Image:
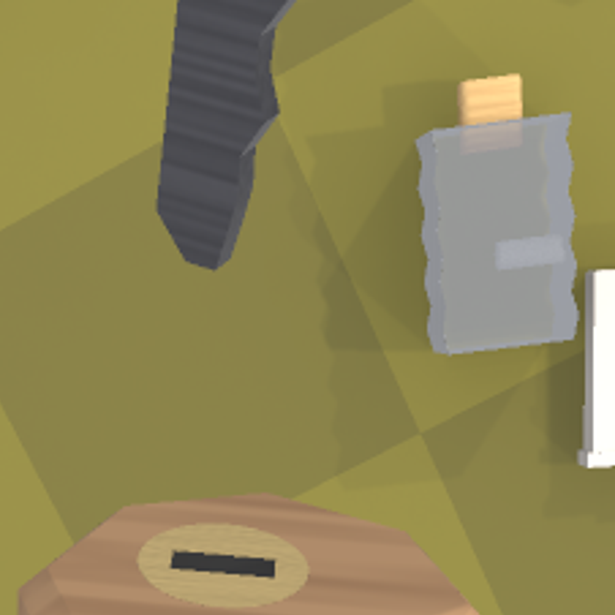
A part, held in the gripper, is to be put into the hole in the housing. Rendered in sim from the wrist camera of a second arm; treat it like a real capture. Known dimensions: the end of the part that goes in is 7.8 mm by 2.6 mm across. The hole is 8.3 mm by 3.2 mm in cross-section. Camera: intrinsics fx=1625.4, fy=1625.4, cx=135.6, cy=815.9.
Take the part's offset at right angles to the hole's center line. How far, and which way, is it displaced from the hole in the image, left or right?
3.0 mm left
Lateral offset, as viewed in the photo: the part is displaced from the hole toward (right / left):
Left
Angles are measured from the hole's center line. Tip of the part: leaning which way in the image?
Left
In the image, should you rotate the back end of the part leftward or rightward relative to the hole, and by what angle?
Leftward, 3°
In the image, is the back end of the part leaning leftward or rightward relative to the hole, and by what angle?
Rightward, 3°
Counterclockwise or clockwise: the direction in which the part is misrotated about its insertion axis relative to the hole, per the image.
clockwise
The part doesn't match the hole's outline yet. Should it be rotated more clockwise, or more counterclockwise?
It should be rotated more counterclockwise.
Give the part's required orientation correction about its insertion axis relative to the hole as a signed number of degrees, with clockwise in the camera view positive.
-21°
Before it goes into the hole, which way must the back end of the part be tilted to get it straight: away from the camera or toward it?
The back end must be tilted 5° away from the camera.
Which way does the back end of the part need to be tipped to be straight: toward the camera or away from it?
The back end needs to be tipped away from the camera.
